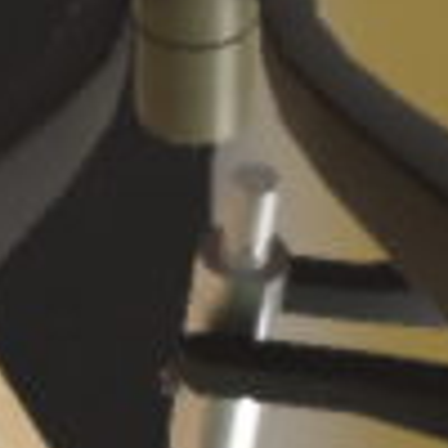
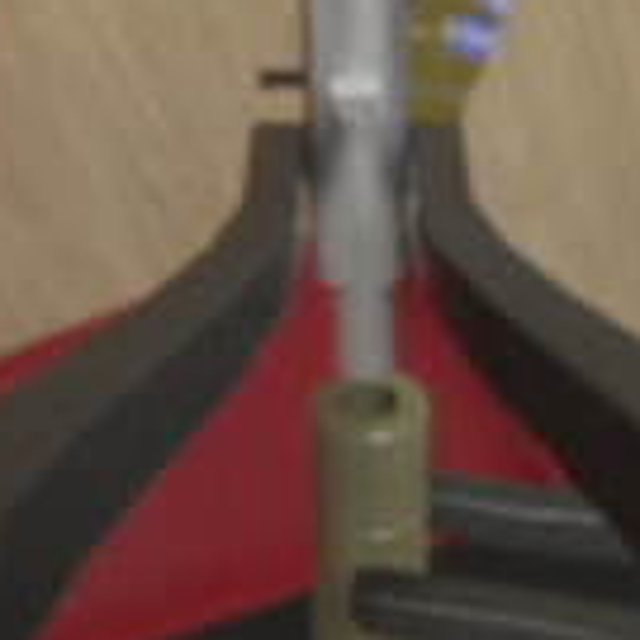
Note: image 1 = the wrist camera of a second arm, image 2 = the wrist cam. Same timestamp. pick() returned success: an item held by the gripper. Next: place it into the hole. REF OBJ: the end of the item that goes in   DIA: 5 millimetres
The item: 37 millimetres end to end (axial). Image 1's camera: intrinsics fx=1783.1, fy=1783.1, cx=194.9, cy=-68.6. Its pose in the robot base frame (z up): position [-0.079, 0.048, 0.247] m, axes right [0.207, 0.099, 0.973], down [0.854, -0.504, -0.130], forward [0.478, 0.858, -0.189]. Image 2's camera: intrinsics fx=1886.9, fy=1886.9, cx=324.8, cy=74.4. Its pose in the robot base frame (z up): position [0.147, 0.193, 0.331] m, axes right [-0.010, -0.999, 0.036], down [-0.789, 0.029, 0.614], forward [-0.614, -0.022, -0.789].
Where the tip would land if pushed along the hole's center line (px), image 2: (364, 440)
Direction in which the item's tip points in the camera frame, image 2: [0.04, 0.94, 0.33]
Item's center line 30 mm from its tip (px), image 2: (352, 38)
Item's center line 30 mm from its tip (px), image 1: (219, 394)
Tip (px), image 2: (363, 365)
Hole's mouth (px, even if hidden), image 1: (195, 111)
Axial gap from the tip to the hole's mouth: 8.1 mm
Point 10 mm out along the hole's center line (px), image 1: (195, 194)
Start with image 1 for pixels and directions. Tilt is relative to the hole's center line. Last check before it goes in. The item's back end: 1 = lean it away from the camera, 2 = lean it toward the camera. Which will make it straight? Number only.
2
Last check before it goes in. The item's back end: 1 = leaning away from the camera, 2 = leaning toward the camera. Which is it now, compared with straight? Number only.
1
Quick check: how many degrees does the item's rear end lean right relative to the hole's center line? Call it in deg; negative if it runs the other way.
-7
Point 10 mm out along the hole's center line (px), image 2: (367, 308)
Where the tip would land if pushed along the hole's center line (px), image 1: (258, 111)
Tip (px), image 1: (256, 178)
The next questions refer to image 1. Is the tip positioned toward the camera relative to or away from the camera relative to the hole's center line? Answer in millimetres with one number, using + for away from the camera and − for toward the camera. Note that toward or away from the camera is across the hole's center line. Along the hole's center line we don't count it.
+0.1
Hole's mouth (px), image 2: (367, 400)
